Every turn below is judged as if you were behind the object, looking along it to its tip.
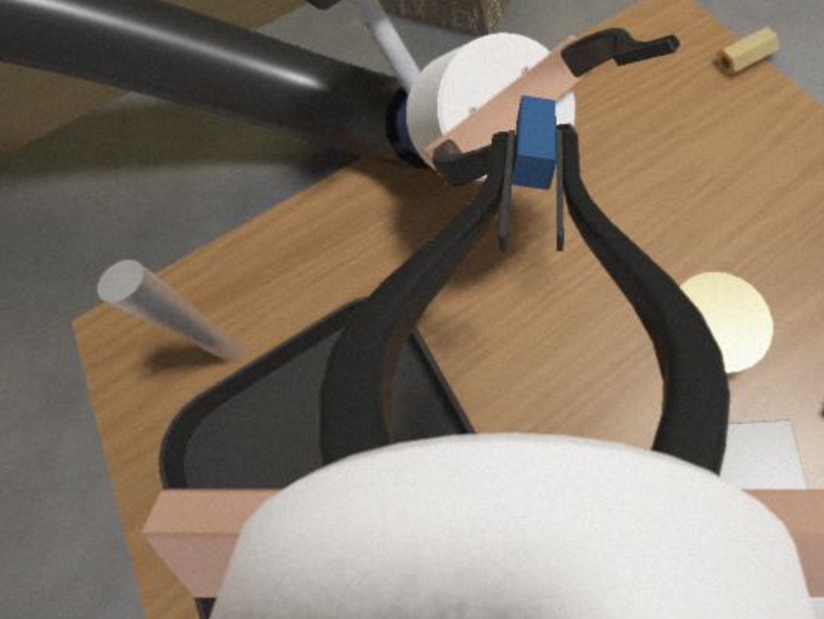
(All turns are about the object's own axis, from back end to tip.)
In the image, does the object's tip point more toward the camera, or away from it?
Away

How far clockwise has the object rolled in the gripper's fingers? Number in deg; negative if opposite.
+11

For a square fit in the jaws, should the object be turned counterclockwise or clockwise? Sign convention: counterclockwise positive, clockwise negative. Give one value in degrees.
+11
